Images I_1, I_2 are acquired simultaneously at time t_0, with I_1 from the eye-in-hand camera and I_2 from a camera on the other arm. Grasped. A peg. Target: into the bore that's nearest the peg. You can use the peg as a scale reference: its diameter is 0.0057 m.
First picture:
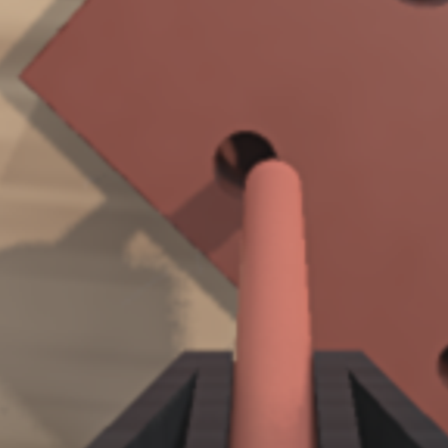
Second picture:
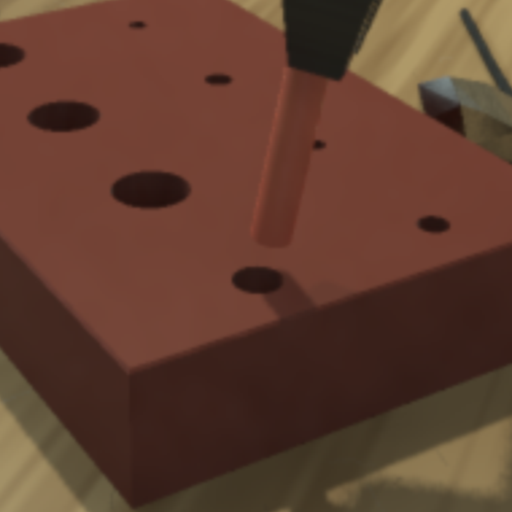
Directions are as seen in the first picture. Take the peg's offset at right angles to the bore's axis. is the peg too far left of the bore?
no

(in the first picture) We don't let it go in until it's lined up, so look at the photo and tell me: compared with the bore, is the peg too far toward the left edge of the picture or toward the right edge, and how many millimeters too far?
Toward the right edge, 3.0 mm

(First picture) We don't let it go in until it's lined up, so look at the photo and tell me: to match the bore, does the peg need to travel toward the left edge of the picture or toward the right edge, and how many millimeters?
Toward the left edge, 3.0 mm

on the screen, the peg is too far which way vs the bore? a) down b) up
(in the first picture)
a

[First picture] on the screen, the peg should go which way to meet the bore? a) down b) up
b

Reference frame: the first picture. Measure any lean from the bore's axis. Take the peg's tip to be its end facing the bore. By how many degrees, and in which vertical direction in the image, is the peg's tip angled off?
9° up

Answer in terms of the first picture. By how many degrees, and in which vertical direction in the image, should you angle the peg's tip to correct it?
9° down

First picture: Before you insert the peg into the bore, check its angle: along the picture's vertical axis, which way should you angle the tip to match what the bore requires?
Down
